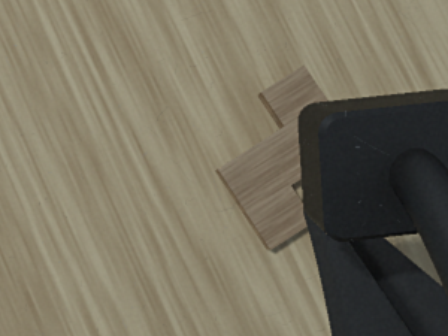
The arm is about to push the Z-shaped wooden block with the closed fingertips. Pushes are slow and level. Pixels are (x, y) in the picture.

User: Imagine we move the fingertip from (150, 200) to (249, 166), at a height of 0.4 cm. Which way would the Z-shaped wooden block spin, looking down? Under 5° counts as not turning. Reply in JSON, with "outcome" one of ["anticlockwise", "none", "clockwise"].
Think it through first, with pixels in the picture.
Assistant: In the picture, it goes mostly right.
The center of mass is at (285, 156).
The push's line passes through the center of mass.
Pushing right, through the center of mass, slides it with almost no turn.
Answer: {"outcome": "none"}
